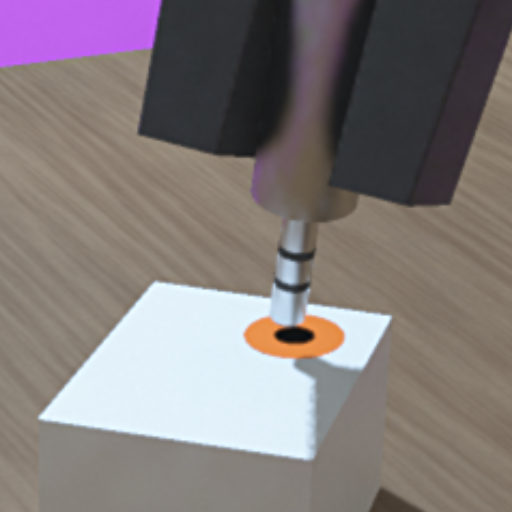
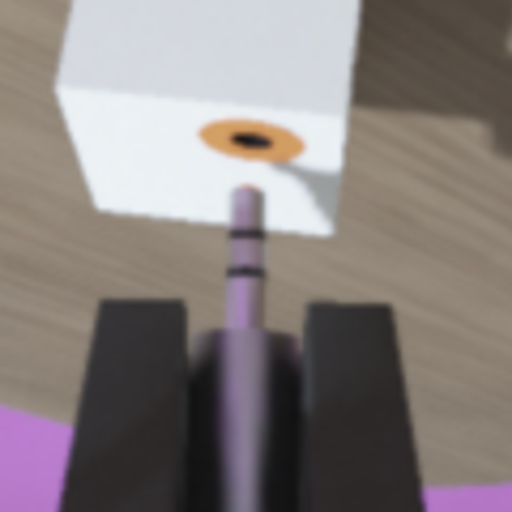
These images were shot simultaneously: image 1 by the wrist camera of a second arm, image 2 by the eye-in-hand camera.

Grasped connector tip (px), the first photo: [286, 320]
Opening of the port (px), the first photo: [294, 335]
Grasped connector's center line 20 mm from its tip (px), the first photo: [312, 139]
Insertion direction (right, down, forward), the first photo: [-0.11, 0.93, 0.35]
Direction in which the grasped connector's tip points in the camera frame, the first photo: [-0.21, 0.88, 0.43]
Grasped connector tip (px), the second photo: [248, 187]
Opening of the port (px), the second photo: [251, 140]
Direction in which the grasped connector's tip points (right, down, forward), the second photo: [0.01, -0.98, 0.20]
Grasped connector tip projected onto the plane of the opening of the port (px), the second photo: [252, 154]
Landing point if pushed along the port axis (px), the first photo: [285, 350]
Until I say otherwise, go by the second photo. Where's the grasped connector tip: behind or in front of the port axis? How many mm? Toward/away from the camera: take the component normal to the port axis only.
3.3 mm behind
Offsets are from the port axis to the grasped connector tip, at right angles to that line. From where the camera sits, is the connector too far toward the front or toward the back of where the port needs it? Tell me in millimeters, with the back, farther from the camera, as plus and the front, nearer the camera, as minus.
+3.3 mm
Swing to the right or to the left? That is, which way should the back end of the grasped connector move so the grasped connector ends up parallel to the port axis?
Left
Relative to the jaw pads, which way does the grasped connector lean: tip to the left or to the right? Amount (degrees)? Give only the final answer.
0.0°
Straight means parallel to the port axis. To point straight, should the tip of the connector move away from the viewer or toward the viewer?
away
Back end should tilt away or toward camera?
toward
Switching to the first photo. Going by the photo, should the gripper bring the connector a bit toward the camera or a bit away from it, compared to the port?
A bit away from the camera, 3.2 mm.
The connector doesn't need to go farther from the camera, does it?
Yes, it does.
